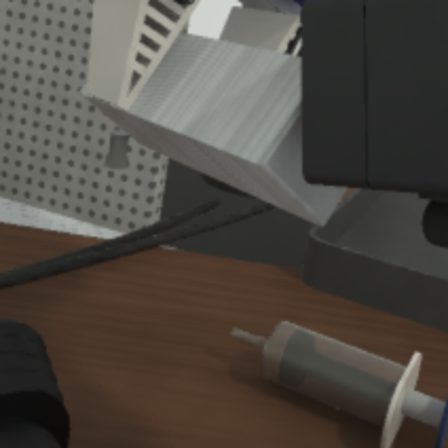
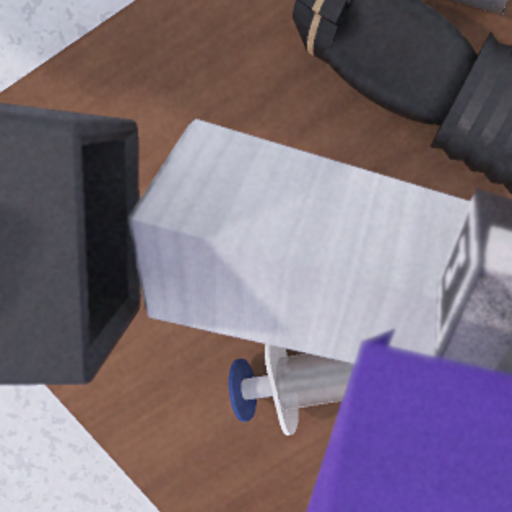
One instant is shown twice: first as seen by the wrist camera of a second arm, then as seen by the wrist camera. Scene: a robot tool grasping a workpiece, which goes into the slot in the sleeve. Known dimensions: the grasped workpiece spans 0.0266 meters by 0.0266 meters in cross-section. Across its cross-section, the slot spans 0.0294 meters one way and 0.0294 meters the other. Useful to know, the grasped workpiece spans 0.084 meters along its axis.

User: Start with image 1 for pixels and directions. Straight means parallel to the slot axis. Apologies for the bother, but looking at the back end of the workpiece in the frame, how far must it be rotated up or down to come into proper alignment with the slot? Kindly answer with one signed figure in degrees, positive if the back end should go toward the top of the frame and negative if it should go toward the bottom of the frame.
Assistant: -11°

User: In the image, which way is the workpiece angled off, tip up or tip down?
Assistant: Tip down

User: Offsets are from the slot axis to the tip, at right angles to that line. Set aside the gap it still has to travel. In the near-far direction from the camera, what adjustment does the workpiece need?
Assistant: Move it farther from the camera.

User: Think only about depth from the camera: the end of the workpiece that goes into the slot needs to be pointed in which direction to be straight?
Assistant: Away from the camera

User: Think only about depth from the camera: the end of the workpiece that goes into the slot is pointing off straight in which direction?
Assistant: Toward the camera

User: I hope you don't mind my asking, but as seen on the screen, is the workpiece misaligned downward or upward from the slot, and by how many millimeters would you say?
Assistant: Downward, 12.3 mm
